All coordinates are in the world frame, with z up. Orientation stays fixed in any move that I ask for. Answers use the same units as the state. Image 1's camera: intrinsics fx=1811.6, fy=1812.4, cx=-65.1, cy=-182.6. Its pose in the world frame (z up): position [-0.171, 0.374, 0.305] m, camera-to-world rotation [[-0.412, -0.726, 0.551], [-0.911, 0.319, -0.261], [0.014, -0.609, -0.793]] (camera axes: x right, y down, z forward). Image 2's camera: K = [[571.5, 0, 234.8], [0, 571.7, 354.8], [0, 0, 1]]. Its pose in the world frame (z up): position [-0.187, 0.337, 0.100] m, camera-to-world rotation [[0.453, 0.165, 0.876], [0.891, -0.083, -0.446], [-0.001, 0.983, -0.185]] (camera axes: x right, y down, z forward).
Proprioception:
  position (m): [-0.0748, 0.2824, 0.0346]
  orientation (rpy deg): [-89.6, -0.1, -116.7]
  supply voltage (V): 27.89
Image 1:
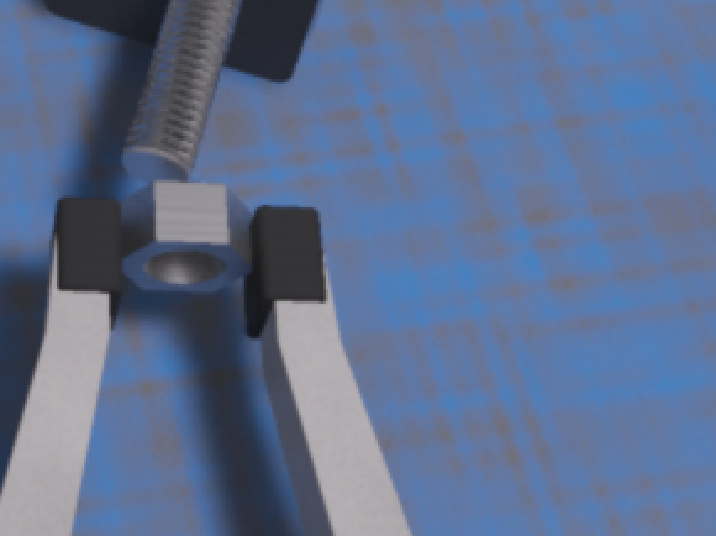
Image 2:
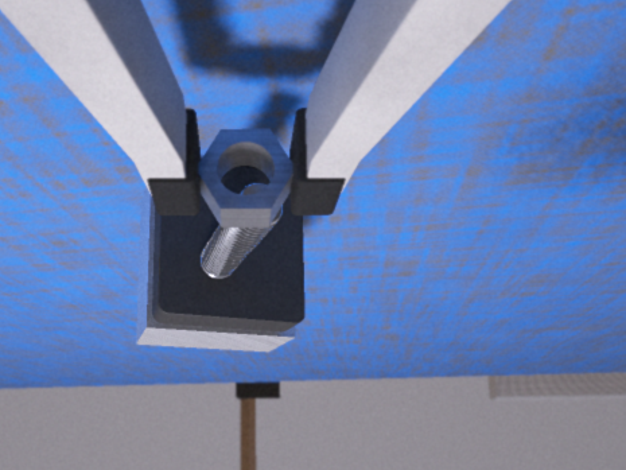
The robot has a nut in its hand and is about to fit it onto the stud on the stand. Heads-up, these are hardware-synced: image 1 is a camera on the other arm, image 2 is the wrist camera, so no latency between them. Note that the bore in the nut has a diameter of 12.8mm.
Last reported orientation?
[-89.6, -0.1, -116.7]

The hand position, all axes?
[-0.0748, 0.2824, 0.0346]
